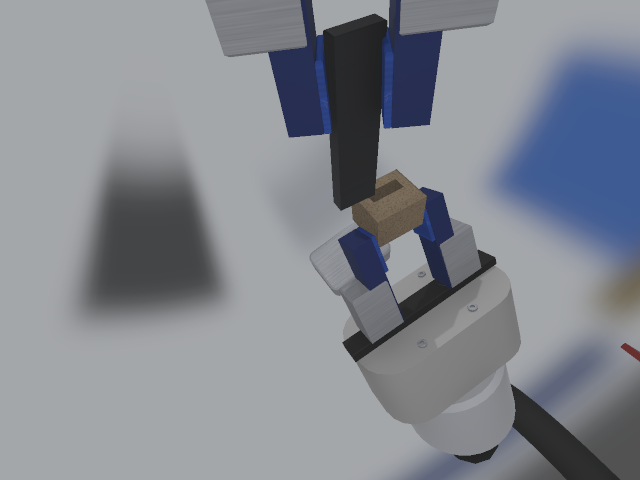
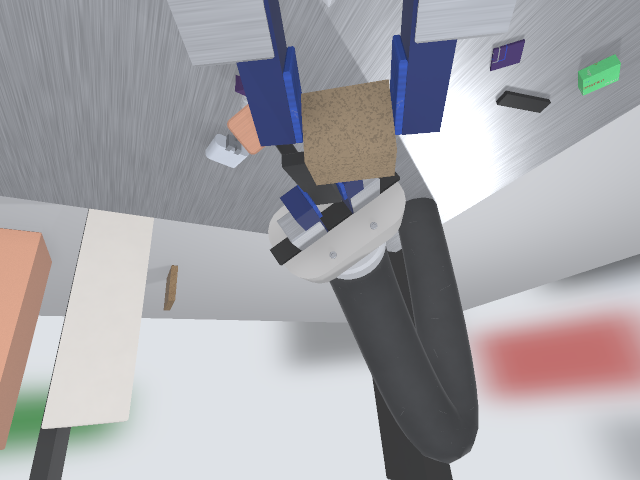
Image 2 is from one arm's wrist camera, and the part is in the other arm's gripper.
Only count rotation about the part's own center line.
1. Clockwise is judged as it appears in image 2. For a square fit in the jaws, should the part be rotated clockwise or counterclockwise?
Counterclockwise

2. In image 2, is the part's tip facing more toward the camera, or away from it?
Toward

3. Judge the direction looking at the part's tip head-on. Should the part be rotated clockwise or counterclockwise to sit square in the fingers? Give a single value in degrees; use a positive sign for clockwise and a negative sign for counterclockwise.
-31
